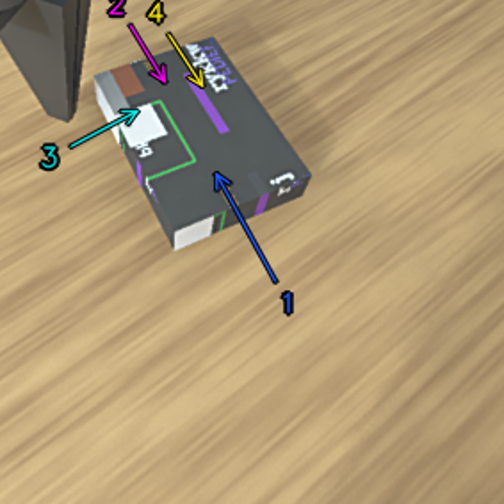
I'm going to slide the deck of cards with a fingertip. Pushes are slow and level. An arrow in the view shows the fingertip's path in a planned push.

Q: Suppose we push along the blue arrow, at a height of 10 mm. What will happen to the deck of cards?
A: It slides along with almost no turn.
